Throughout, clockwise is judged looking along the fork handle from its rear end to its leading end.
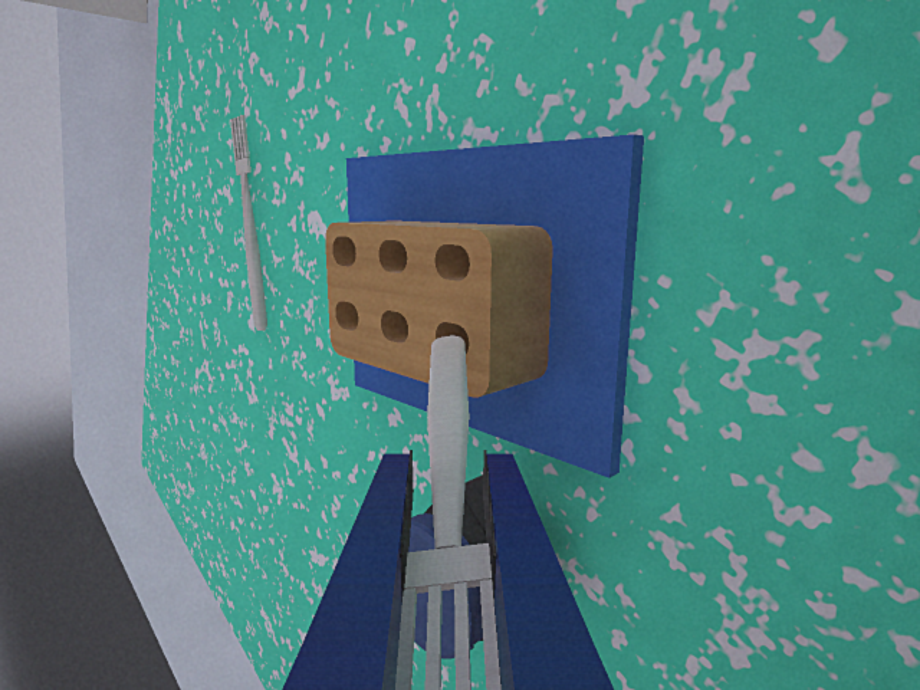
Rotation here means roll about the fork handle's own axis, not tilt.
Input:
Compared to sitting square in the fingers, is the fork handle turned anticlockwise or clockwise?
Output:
Anticlockwise
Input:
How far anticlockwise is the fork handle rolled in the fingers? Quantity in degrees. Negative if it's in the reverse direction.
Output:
9
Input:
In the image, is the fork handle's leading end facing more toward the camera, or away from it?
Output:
Away
